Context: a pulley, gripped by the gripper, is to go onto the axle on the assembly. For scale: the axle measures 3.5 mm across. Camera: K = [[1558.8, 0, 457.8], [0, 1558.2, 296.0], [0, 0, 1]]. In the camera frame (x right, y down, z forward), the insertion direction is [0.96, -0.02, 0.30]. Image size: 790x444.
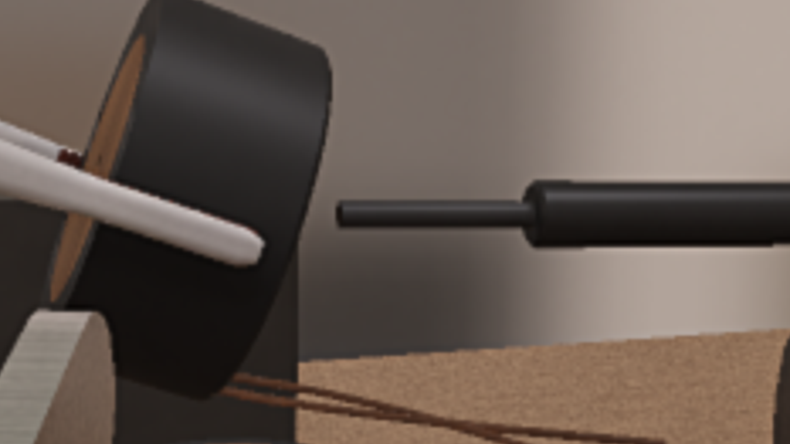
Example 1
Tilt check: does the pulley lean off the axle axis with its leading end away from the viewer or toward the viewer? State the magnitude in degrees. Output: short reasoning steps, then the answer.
If it were straight, the pulley would be seen about 80° from end-on
It's seen about 79° from end-on
Its back end leans 80 - 79 = 1° toward the viewer, so its leading end points away from the viewer
Answer: away, 1°

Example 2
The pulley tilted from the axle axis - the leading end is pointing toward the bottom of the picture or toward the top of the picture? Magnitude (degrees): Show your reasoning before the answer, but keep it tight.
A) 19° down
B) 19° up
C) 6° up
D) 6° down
Leading end at (261, 224)
20 mm back along its center line: (106, 171)
If it were straight, that would be at (97, 224)
The difference has a component of 53.2 px toward the top of the picture
At about 8.26 px/mm, that's 53.2 / 8.26 = 6.4 mm
Its back end leans asin(6.4 / 20) = 19° that way, so its leading end points toward the bottom of the picture
Answer: A

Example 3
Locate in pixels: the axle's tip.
(339, 214)

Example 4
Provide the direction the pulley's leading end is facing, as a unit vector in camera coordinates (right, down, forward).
[0.90, 0.30, 0.33]

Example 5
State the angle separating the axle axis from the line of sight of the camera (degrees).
77°

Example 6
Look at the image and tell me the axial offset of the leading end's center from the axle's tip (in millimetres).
9.0 mm

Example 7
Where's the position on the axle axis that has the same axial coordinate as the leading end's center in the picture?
(267, 215)

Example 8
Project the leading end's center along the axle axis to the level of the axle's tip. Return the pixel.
(331, 223)
